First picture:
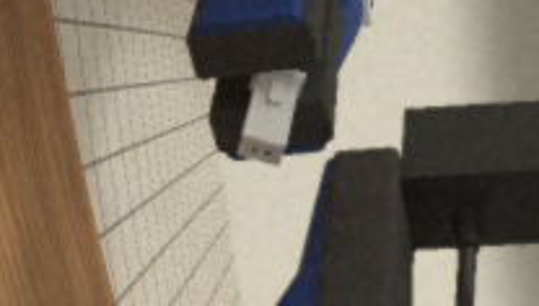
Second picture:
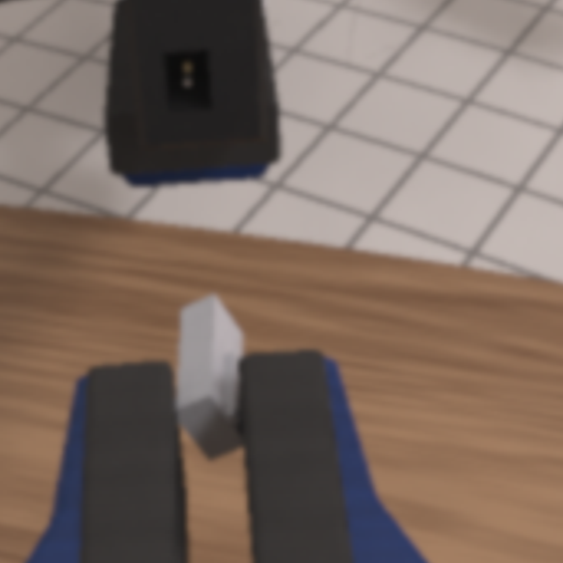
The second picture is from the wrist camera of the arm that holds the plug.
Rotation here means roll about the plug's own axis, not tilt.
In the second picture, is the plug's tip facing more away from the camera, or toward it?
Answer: Away

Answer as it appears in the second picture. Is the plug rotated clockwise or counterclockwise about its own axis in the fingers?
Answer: Counterclockwise

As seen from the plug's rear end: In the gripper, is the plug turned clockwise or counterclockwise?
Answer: Counterclockwise

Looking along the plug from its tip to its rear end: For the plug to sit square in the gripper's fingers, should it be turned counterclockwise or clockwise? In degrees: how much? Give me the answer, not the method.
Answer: Counterclockwise, 26°
